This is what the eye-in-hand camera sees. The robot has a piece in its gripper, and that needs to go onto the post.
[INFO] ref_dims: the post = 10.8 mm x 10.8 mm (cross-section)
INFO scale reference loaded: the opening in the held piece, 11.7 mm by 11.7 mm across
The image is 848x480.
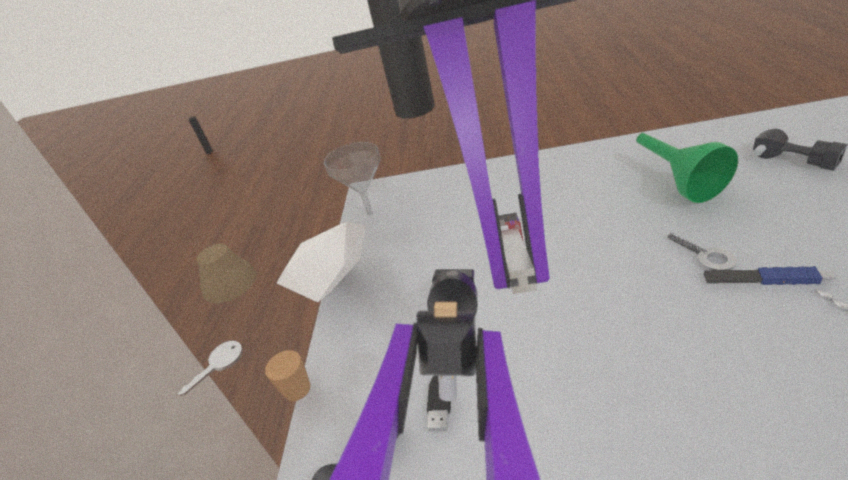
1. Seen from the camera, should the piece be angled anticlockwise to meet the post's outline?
Yes
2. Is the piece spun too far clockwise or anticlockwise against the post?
clockwise
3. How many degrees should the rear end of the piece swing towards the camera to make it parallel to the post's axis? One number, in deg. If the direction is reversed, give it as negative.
-2
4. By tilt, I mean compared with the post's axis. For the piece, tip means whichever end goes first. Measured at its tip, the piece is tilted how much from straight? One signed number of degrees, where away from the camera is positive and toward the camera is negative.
+2°
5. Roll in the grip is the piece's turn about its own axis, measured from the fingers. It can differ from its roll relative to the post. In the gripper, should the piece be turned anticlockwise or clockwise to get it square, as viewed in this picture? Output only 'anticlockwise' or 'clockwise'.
clockwise
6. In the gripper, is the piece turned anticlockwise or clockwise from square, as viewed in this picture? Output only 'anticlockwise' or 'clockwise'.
anticlockwise
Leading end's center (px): [454, 287]
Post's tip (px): [523, 281]
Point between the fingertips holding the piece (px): [447, 339]
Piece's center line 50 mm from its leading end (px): [447, 339]
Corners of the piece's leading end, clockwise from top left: [434, 268], [474, 268], [475, 306], [435, 306]
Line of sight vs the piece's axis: 21°
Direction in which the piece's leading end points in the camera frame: [0.12, -0.26, 0.96]
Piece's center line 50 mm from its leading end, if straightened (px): [453, 343]
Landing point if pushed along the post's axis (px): [454, 287]
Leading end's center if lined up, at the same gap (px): [523, 281]
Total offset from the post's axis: 30.3 mm
